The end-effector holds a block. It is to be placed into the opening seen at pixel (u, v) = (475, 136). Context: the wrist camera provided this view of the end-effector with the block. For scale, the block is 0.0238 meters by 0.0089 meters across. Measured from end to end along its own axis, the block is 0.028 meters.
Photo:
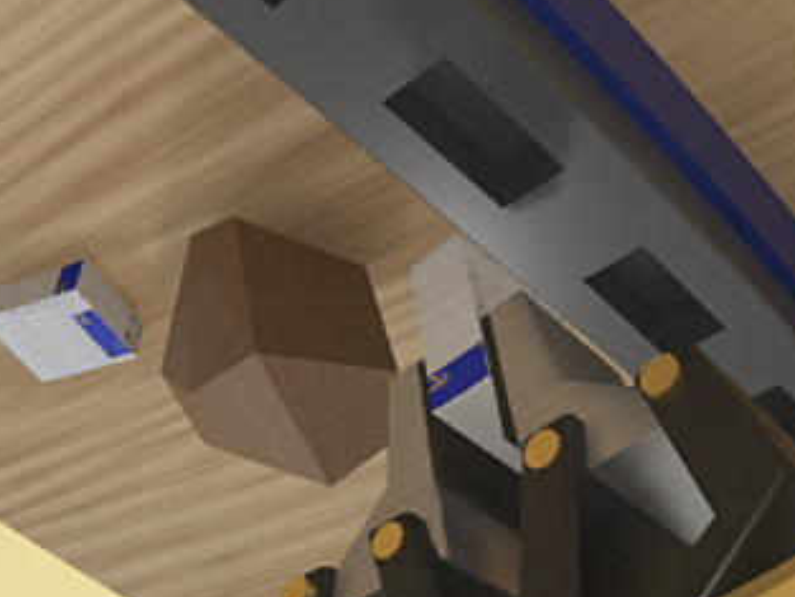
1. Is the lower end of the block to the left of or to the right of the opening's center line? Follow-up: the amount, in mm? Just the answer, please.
0.6 mm right

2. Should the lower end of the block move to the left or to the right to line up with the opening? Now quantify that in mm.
0.6 mm left

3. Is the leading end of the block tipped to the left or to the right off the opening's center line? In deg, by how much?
7° left

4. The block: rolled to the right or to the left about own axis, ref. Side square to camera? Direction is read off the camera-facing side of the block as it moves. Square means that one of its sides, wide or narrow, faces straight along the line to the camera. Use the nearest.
left

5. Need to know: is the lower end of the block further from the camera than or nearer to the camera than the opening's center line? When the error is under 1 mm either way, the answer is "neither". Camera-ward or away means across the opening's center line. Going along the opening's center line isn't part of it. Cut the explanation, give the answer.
further
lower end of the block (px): (487, 292)
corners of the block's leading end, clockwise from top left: (410, 266), (459, 231), (559, 316), (513, 347)
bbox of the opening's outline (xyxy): [380, 55, 565, 209]
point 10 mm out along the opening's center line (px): (478, 183)
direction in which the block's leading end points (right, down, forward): [0.00, -0.60, 0.80]
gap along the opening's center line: 13.2 mm
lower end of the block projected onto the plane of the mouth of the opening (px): (484, 229)
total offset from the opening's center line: 18.3 mm
